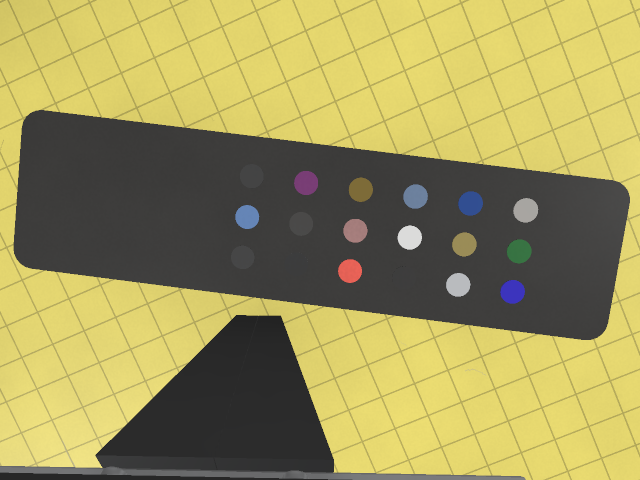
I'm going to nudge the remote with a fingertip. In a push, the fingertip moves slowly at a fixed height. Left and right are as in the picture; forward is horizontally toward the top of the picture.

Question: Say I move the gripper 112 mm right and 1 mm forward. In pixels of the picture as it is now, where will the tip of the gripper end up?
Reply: (594, 324)

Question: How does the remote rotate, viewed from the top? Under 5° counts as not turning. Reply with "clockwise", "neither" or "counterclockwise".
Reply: neither
